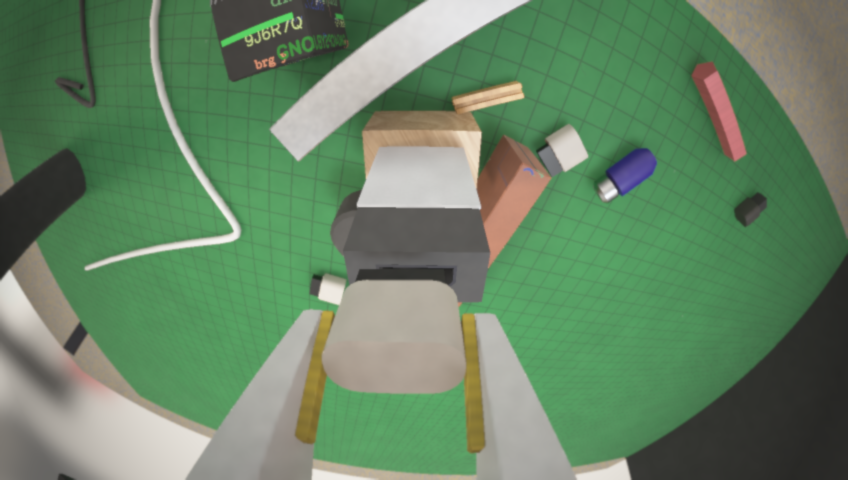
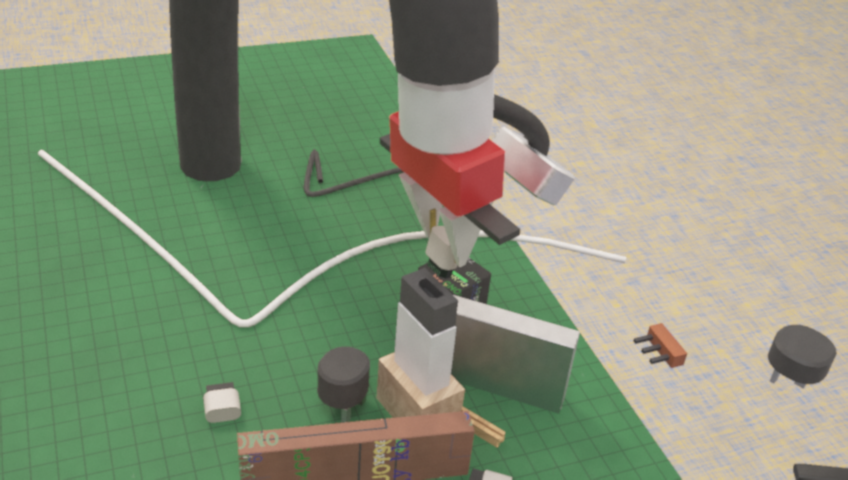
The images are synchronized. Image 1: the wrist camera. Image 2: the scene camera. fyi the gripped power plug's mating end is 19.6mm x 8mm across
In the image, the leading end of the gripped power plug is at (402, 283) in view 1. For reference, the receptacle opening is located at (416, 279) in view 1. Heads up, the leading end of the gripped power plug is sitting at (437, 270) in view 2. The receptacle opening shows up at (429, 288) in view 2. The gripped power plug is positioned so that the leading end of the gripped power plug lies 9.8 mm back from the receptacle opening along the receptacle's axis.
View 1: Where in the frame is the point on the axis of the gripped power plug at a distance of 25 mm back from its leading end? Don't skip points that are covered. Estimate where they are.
(393, 361)

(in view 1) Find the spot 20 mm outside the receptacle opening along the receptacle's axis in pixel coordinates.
(414, 337)

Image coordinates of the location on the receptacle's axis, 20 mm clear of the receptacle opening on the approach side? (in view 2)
(431, 264)

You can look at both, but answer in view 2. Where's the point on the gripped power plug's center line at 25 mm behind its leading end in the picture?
(446, 238)

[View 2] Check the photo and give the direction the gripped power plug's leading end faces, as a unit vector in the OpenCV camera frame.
[-0.22, 0.83, 0.51]

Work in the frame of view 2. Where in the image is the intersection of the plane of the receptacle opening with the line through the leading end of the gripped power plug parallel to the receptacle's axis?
(436, 281)

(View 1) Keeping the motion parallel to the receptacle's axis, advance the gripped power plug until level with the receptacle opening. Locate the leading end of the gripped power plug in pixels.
(404, 256)

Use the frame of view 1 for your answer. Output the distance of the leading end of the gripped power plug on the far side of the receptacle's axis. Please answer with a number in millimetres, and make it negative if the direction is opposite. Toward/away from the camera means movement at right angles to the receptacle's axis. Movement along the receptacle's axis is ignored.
-8

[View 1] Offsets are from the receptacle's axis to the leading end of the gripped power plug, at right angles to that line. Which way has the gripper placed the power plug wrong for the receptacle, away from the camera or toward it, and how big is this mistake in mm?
Toward the camera, 8 mm.

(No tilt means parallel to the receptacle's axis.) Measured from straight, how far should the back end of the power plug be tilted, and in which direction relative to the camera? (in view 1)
10.4°, away from the camera

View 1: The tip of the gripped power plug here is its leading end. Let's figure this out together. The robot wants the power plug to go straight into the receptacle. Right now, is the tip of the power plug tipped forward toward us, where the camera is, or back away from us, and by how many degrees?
Back away from us, 10.4 degrees.
